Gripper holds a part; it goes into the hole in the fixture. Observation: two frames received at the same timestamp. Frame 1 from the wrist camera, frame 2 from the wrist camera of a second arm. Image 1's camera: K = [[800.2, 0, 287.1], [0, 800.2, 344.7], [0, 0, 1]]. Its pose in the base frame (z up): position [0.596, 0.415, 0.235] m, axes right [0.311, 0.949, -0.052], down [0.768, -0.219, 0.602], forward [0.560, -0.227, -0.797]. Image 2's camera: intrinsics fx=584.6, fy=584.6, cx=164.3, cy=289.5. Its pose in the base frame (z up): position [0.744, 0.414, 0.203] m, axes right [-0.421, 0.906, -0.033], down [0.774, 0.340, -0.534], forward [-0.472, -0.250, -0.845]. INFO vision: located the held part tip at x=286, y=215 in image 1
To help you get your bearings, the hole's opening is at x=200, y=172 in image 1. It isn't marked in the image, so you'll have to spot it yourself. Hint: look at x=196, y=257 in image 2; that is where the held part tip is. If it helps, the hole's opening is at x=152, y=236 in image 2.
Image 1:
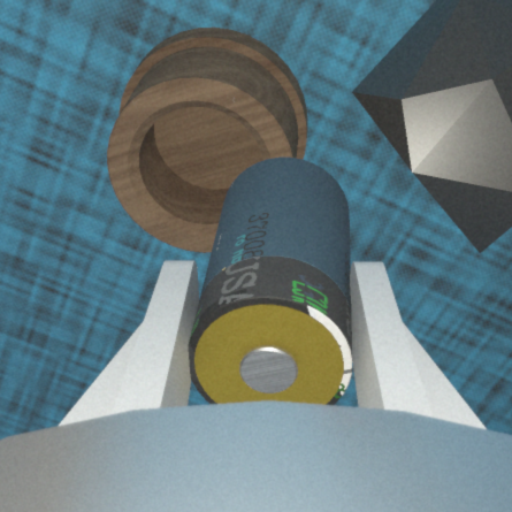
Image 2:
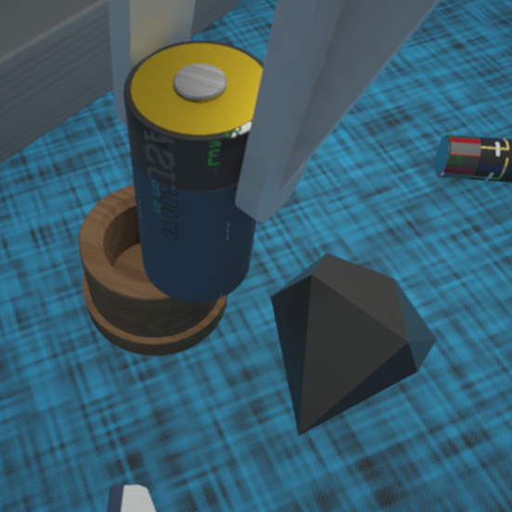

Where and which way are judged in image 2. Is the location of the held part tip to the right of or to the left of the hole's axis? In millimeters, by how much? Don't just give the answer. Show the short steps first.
Tip at x=196, y=257, hole at x=152, y=236
Gap along the axis ≈ 11.8 mm
Pushed straight in, it lands at x=195, y=283
Its miss has a component of 41.8 px to the right
Scale that way ≈ 3.76 px/mm
Offset = 41.8 / 3.76 = 11.1 mm
Answer: 11.1 mm right

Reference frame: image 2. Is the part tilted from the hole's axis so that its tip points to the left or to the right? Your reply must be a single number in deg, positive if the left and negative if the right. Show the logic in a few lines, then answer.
Tip at x=196, y=257
50 mm back along its center line: x=199, y=86
If it were straight, that would be at x=199, y=86
The difference has a component of 0.0 px to the left
At about 5.91 px/mm, that's 0.0 / 5.91 = 0.0 mm
Its tail end leans asin(0.0 / 50) = 0° that way
Answer: 0

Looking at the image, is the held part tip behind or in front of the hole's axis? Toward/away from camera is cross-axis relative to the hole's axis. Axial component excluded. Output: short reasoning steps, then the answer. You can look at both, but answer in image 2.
Image 2: tip at x=196, y=257, hole at x=152, y=236
Image 1: tip at x=286, y=215, hole at x=200, y=172
Let g be the gap along the axis, d the offset away from image 2's camera, and s the offset to the right in image 2
s ≈ 11.1 mm
In image 2 it looks -6.0 mm out along the axis: 0.61 g + 0.79 d - 0.04 s = -6.0
In image 1 it looks 2.5 mm out along the axis: 0.45 g - 0.39 d - 0.81 s = 2.5
Solving: g = 11.6 mm, d = -16.0 mm
Answer: In front
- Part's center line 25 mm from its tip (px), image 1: x=278, y=280
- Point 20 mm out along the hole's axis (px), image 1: x=186, y=216
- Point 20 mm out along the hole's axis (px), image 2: x=147, y=186
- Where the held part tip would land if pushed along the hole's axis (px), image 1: x=288, y=189

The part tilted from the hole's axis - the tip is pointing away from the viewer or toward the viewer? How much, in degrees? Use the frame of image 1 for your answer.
0 degrees
